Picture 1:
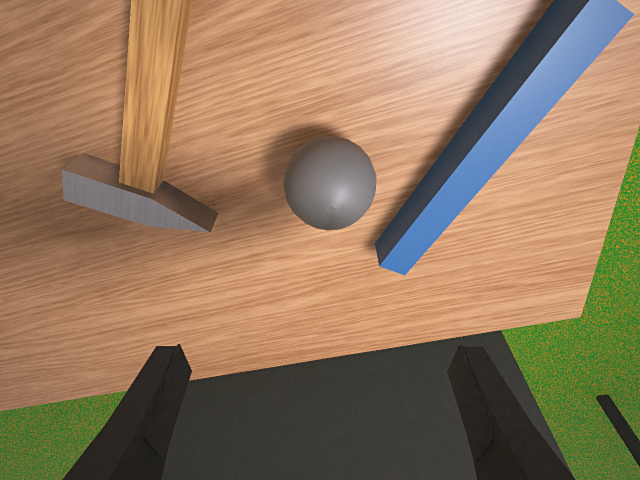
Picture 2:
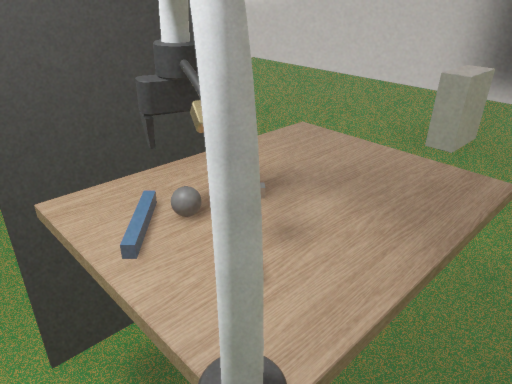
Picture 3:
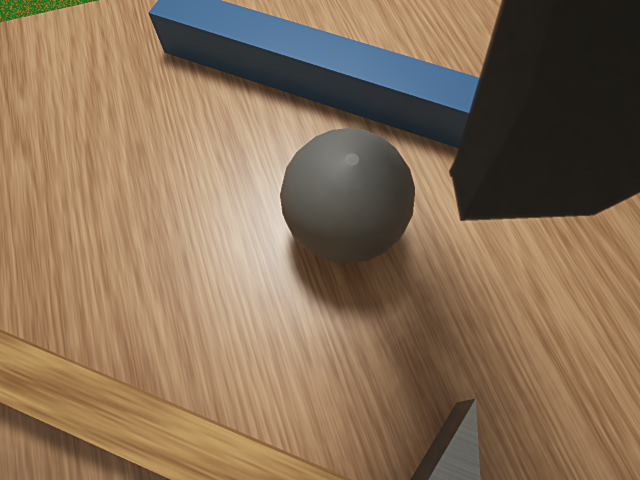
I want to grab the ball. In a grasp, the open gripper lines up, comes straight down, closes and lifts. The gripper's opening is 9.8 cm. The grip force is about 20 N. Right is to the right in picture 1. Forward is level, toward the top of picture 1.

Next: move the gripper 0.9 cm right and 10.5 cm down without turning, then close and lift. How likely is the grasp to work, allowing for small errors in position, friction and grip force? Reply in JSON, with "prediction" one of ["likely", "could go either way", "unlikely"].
{"prediction": "likely"}
